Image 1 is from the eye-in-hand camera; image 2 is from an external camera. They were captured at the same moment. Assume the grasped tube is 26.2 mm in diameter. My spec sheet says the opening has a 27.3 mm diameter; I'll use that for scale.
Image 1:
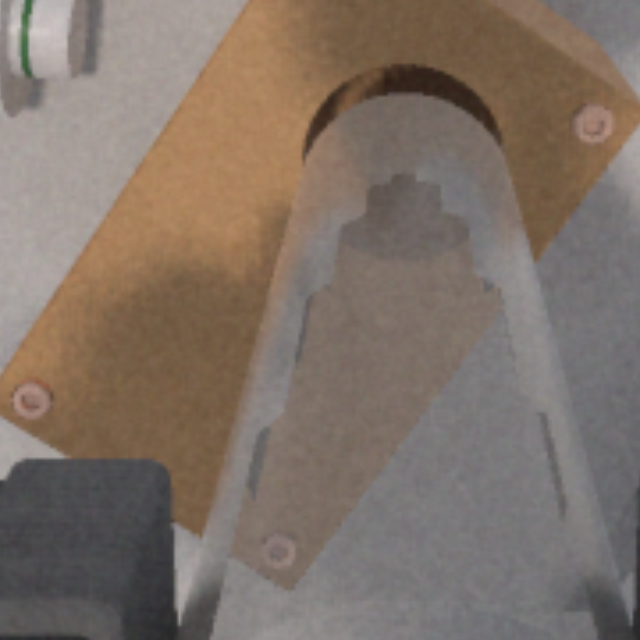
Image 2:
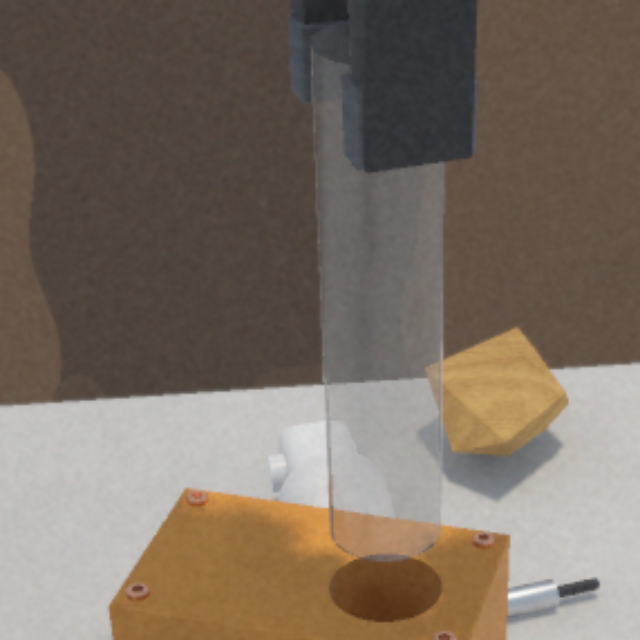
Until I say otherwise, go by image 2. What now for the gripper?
It's lined up and straight, so guide it straight in.
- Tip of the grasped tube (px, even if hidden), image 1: (405, 196)
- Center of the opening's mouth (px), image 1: (403, 164)
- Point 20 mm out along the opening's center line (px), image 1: (403, 205)
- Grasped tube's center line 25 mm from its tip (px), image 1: (405, 258)
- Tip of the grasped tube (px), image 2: (385, 532)
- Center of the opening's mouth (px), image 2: (385, 587)
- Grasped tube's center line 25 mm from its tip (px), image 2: (384, 441)
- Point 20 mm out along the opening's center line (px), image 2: (384, 518)
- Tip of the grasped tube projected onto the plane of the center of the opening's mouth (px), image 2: (386, 587)
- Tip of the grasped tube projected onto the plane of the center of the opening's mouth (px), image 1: (405, 163)
